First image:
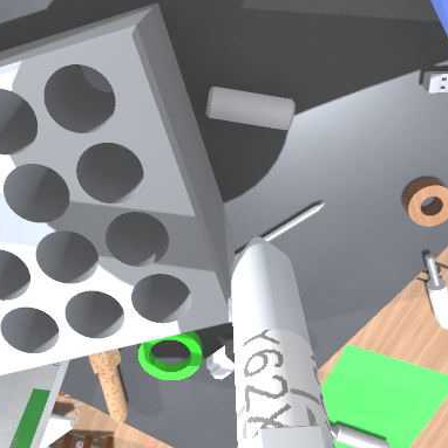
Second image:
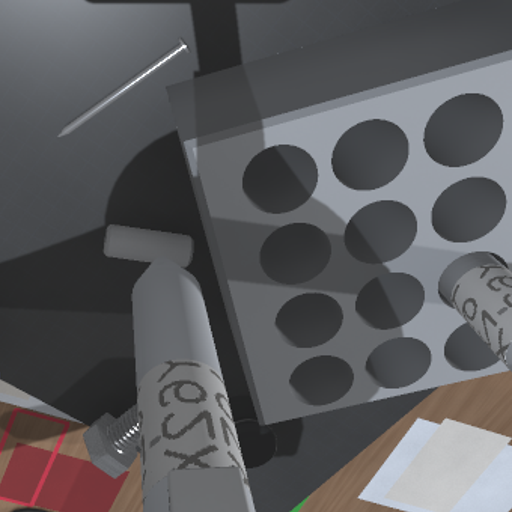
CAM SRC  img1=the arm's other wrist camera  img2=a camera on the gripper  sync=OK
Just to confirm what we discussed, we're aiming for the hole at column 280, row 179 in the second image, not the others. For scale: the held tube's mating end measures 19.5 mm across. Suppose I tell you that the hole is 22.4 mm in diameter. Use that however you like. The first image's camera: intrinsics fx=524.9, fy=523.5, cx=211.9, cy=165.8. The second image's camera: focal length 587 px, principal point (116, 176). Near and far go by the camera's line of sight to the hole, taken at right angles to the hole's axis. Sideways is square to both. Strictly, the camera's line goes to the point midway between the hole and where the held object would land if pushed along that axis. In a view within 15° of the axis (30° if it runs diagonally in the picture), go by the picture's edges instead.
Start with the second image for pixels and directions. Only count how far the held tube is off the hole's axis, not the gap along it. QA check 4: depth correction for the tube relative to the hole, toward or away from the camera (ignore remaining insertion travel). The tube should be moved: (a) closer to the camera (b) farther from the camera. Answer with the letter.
a

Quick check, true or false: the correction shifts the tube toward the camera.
True

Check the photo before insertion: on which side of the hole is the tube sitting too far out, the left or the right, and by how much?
The left, 41.7 mm

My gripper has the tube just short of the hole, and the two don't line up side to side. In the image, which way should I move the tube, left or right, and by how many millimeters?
Right, 41.7 mm

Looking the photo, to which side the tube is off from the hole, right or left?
Left
